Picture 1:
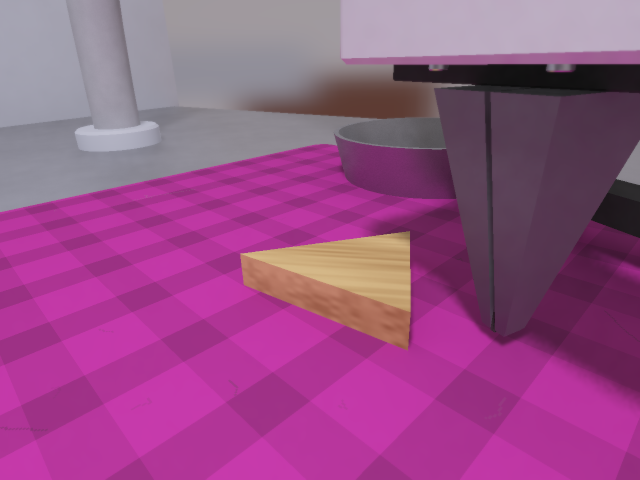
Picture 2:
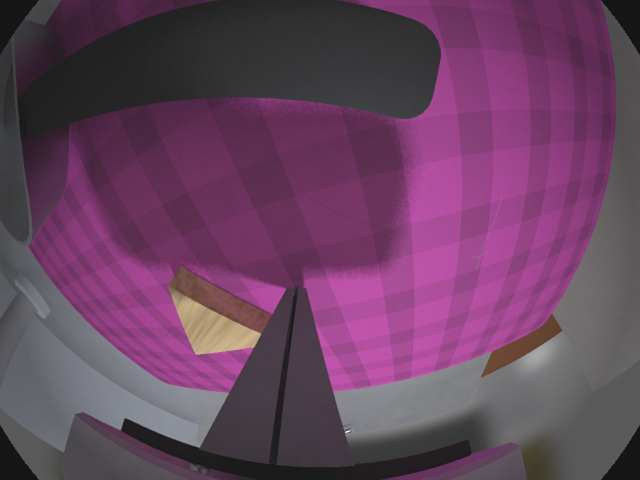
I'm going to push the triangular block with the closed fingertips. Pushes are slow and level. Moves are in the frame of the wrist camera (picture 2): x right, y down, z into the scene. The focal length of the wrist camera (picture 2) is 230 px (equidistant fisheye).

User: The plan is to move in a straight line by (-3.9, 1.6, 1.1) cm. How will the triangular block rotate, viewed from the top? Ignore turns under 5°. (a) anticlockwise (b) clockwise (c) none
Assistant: c
